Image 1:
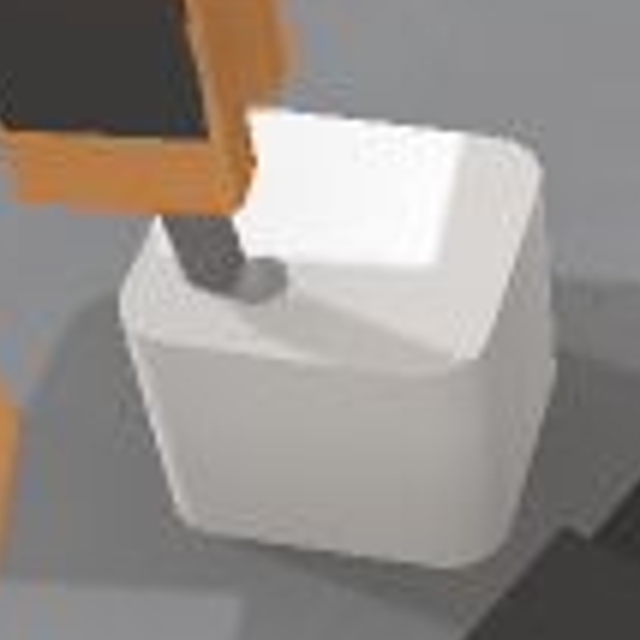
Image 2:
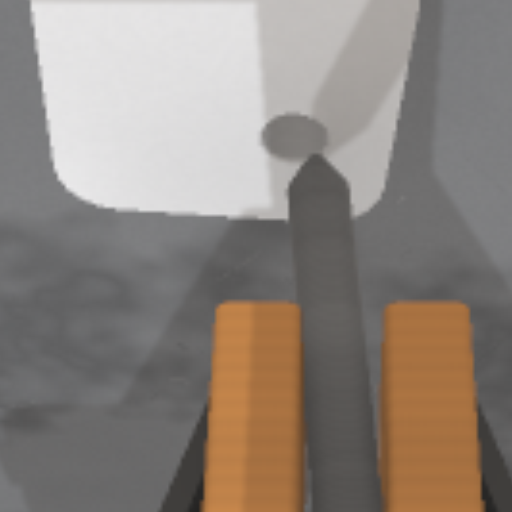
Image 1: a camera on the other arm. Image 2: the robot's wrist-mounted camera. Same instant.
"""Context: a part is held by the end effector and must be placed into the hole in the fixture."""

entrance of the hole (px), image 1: [256, 278]
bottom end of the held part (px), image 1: [224, 289]
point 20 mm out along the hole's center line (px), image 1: [217, 102]
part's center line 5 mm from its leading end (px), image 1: [209, 251]
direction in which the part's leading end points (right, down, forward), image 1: [0.08, 0.59, 0.80]
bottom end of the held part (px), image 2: [315, 159]
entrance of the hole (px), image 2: [294, 139]
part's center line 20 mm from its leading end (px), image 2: [333, 356]
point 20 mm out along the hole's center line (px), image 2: [289, 328]
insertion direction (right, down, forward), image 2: [0.00, -0.85, 0.52]
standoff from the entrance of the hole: 0 mm
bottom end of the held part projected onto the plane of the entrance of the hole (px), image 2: [315, 157]
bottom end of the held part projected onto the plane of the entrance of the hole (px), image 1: [224, 291]

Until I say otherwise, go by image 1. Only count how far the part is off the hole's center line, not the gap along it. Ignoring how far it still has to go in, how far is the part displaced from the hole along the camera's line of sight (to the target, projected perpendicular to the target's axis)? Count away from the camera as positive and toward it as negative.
-1 mm

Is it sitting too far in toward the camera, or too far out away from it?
Too far in toward the camera

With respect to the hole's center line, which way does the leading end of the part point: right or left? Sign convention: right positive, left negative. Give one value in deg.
5.6

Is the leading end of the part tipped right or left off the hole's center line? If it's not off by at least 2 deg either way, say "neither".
right

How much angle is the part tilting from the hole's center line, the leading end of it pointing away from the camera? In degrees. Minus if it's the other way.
3.0

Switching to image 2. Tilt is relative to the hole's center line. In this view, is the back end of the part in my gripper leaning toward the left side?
No

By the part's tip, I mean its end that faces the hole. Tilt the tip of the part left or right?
Right
